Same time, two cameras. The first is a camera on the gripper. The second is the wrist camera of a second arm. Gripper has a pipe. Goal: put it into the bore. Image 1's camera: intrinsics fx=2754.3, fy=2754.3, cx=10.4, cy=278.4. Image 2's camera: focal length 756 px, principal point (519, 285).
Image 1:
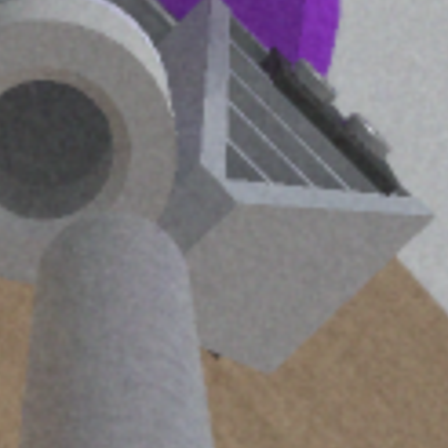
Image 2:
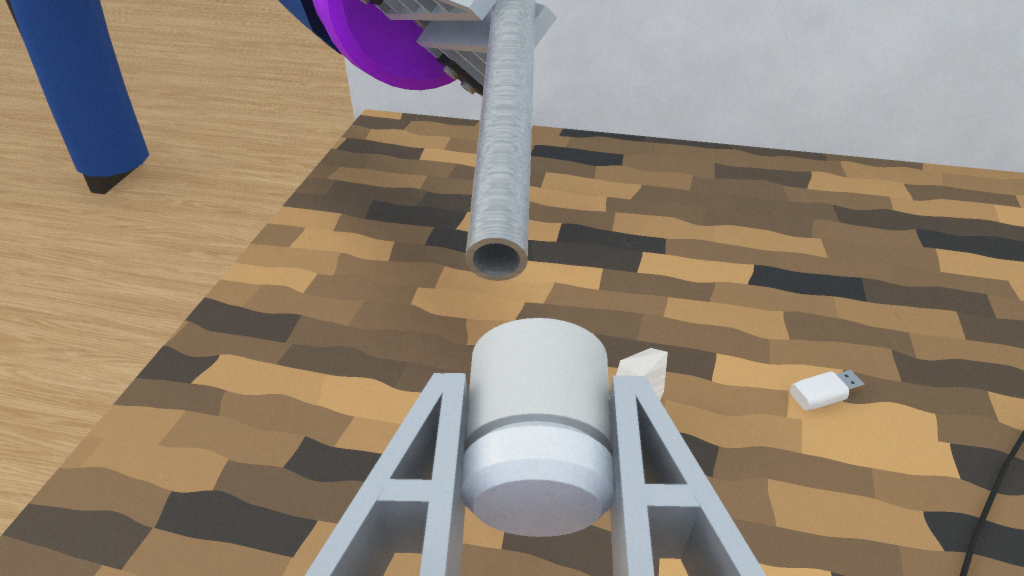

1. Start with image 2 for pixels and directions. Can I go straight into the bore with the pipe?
Not yet. Shift the pipe 7.6 mm right and 0.6 mm towards the camera. Then push it straight in.
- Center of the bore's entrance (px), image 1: (42, 153)
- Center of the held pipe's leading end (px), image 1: (112, 287)
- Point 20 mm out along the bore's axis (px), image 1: (36, 204)
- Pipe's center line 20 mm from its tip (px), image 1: (113, 359)
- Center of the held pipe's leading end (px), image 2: (496, 259)
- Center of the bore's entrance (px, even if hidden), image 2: (539, 360)
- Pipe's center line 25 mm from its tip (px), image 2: (502, 166)
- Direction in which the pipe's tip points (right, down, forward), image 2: [-0.03, 0.75, -0.67]
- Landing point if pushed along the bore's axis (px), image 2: (489, 360)
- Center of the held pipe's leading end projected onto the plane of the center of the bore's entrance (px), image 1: (111, 225)
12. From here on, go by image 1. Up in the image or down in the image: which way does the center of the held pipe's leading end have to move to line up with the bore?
Up
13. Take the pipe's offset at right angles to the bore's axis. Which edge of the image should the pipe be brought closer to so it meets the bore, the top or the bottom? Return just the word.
top
